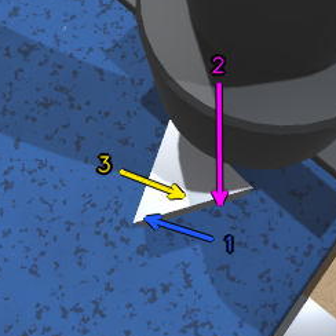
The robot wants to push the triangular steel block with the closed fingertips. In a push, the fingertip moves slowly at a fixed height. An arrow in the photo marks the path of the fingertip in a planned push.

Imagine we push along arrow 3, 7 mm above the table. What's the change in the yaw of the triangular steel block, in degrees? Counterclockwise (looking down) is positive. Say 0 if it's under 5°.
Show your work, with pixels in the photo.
The push goes from (121, 172) to (182, 195).
In the photo, it goes mostly right.
The center of mass is at (188, 177).
The push's line passes below the center of mass.
Pushing right, below the center of mass, turns it counterclockwise.
Answer: 53
